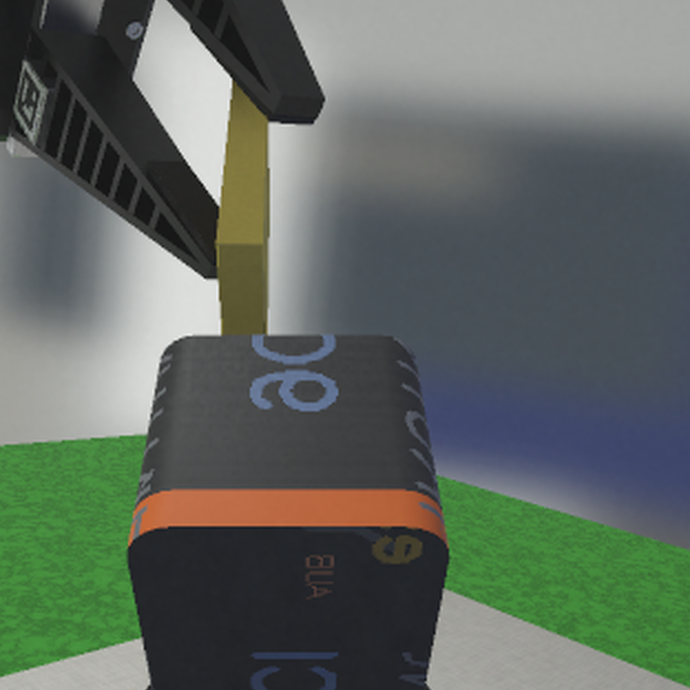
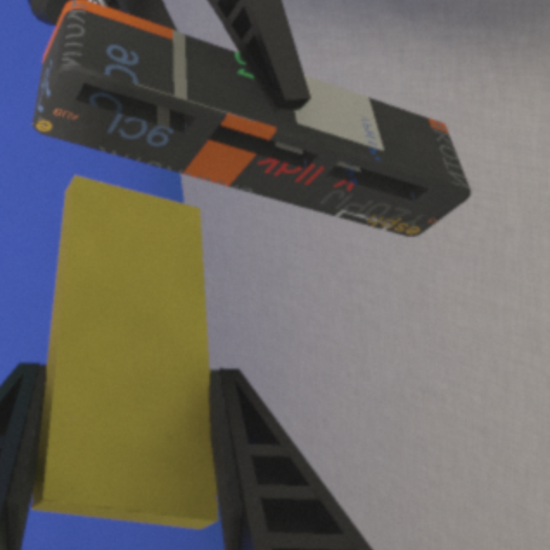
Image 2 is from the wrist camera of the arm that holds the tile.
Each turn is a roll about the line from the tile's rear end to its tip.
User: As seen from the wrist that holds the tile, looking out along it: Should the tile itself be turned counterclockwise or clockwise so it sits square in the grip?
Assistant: counterclockwise

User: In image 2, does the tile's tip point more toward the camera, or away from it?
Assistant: away

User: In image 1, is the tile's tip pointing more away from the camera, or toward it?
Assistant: toward
